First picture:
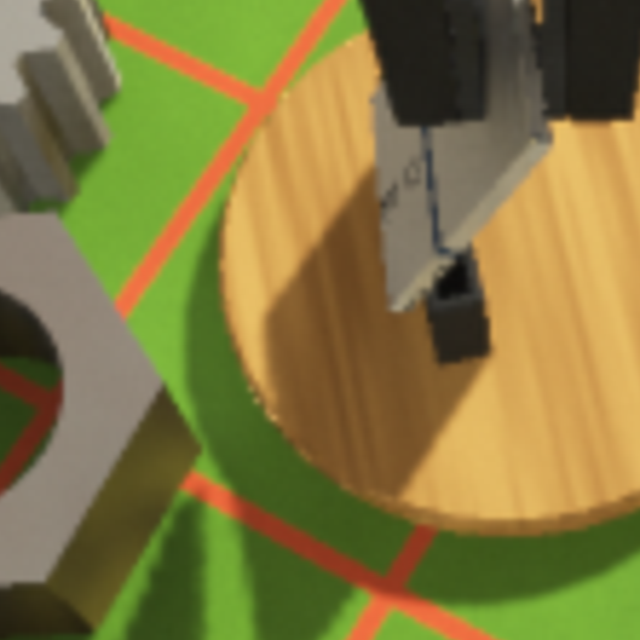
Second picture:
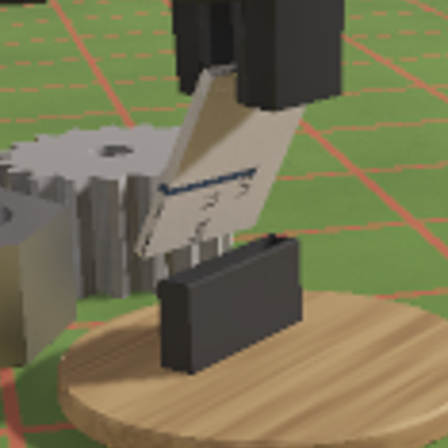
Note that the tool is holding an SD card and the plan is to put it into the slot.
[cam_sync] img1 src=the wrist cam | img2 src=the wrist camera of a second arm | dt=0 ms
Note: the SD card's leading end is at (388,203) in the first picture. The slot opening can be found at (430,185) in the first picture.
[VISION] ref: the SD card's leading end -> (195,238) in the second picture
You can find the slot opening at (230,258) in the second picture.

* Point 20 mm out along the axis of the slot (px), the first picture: (413,83)
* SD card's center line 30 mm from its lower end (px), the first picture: (517,34)
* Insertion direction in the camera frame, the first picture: [0.04, 0.35, 0.94]
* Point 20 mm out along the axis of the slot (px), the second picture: (226,129)
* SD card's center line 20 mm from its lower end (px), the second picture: (239,131)
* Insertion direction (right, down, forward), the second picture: [0.06, 0.96, 0.29]
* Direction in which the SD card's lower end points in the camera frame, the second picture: [-0.28, 0.77, 0.57]
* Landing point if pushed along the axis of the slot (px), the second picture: (196,258)
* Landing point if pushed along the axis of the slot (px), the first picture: (391,217)
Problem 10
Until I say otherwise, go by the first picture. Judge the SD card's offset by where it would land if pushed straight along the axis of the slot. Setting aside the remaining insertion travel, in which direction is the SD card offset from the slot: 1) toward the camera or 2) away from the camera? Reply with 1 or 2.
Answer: 1
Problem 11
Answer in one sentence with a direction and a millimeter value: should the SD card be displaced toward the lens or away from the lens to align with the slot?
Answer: It should be displaced 2.8 mm away from the lens.
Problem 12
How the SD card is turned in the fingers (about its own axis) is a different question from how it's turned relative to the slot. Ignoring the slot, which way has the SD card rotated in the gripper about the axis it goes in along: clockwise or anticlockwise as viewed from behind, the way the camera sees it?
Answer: anticlockwise
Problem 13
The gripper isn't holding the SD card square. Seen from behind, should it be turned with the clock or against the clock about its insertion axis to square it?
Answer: It should be turned with the clock.
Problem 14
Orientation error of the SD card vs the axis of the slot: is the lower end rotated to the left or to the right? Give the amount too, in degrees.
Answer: Left, 27.5°
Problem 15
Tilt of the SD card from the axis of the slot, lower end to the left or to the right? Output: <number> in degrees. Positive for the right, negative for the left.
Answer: -27.5
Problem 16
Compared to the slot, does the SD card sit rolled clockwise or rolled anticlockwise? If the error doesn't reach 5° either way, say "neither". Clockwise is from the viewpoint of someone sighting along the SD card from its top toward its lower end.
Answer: Clockwise
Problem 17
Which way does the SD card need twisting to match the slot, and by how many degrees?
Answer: Counterclockwise, 6.3°
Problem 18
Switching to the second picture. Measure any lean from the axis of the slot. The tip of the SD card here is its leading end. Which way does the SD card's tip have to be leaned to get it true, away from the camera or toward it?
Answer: Toward
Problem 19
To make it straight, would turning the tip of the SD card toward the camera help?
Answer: Yes
